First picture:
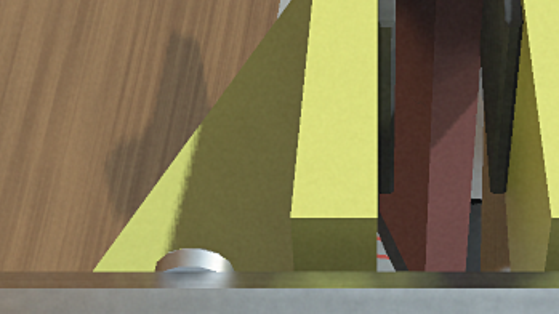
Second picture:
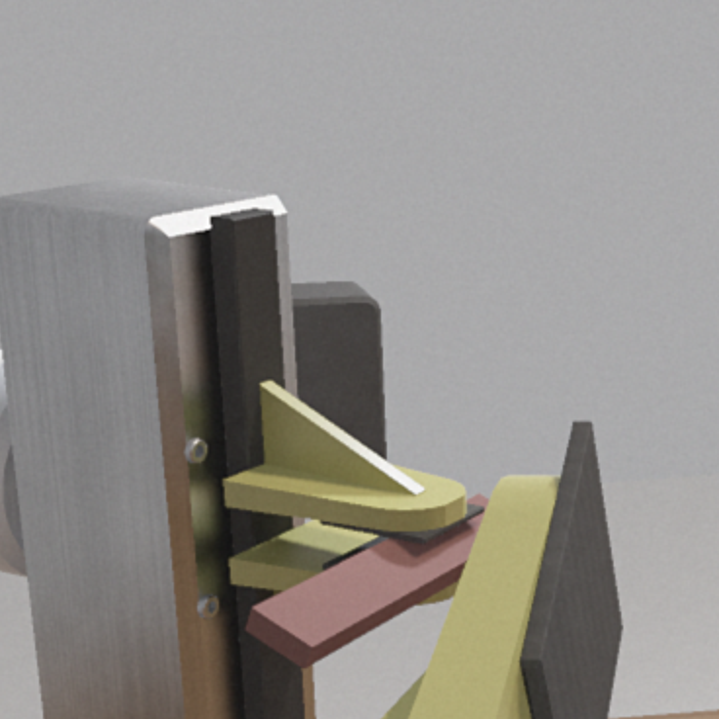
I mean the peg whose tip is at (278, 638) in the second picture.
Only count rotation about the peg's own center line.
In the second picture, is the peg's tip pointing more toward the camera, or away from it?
Toward
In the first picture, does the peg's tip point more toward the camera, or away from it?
Away
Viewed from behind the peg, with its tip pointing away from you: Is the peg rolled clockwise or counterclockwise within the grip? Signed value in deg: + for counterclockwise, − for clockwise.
22
